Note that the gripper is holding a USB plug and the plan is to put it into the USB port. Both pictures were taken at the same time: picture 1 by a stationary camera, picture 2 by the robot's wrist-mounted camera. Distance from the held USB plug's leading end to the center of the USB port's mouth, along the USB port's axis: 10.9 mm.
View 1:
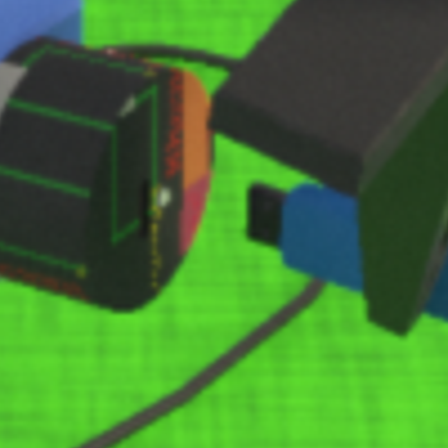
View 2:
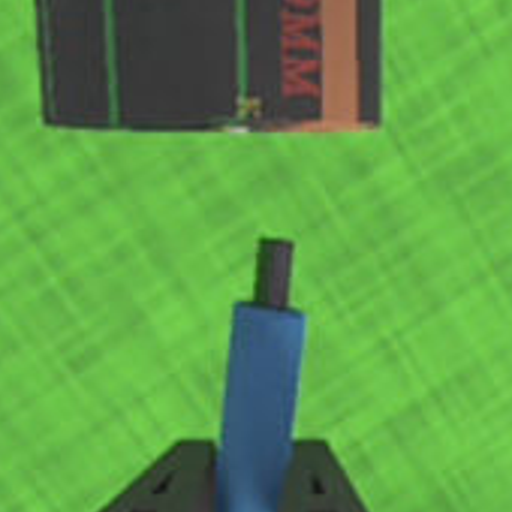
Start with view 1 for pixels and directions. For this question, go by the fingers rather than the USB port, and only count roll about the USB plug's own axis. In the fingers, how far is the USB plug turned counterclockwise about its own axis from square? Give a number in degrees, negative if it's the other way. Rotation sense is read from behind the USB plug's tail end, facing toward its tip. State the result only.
-18
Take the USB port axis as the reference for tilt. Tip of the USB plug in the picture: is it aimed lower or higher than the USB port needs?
higher
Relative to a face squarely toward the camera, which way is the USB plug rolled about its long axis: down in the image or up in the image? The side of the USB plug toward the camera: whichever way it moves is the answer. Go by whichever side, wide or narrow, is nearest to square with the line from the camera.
Down
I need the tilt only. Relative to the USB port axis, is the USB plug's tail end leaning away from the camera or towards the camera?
Towards
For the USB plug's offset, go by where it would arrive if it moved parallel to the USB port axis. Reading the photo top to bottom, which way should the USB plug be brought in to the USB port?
Toward the bottom
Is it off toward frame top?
Yes
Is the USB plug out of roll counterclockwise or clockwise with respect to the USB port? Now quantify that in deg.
4° clockwise
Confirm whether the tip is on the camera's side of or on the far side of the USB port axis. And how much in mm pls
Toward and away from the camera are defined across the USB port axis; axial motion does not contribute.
7 mm to the far side
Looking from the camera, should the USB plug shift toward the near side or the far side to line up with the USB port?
Near side
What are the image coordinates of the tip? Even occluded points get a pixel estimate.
(250,210)
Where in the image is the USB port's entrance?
(144,209)
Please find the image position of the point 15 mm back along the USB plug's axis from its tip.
(348,241)
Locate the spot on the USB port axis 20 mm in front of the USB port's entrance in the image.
(284,247)
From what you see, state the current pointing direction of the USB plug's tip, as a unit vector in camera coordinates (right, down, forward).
[-0.70, -0.26, 0.66]
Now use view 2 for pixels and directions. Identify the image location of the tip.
(276,238)
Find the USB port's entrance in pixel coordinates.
(195,127)
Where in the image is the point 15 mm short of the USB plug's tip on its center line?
(260,381)
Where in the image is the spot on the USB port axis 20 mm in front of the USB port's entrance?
(203,329)
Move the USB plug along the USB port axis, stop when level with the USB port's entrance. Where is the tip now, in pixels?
(274,128)
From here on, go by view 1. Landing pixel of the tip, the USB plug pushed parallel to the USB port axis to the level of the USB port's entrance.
(175,190)
